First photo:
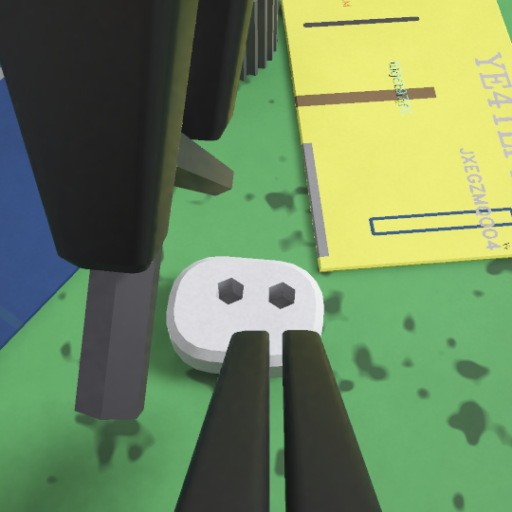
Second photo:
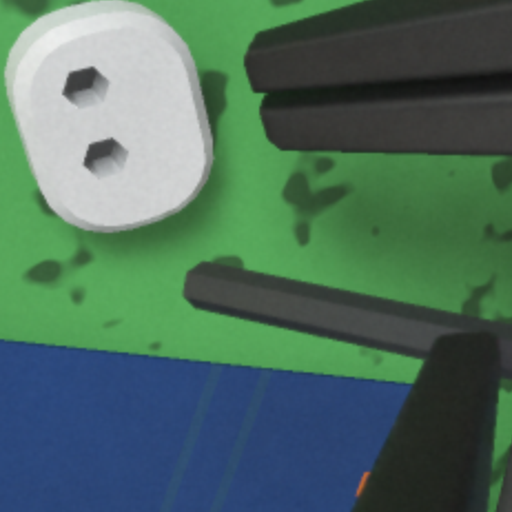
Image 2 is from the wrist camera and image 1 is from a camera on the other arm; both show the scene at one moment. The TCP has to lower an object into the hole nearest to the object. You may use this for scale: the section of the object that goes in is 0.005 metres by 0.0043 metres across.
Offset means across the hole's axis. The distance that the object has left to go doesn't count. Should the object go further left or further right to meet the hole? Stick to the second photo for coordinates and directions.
left
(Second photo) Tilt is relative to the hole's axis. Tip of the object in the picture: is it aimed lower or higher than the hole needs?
lower
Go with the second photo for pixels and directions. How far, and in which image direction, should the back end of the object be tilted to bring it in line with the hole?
33° to the left
